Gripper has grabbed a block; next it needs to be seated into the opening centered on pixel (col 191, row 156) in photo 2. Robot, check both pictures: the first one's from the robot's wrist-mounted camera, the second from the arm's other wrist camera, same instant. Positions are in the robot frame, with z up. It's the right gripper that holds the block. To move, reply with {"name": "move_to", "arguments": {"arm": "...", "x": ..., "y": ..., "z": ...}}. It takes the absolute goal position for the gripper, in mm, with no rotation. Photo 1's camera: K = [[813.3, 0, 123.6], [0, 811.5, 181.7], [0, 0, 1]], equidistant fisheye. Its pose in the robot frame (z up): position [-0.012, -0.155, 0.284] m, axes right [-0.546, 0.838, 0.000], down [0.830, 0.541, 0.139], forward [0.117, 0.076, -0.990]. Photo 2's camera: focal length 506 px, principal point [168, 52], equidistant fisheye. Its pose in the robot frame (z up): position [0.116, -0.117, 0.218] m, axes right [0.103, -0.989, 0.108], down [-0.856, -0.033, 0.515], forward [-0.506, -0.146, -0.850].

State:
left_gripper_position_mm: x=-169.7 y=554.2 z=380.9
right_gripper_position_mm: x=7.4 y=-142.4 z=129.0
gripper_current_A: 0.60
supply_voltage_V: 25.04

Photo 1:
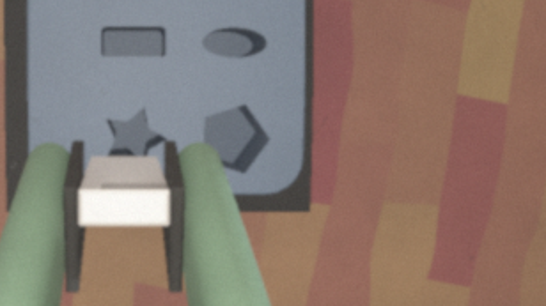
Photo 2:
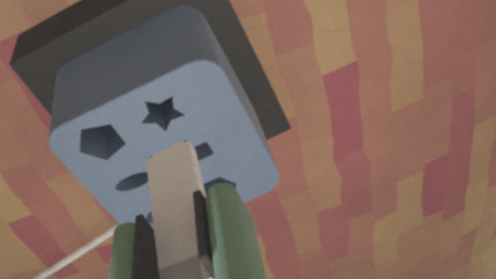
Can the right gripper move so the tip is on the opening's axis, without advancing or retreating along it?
{"name": "move_to", "arguments": {"arm": "right", "x": -19.1, "y": -156.8, "z": 129.0}}

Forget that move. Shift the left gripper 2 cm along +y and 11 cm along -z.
{"name": "move_to", "arguments": {"arm": "left", "x": -169.7, "y": 574.2, "z": 270.9}}
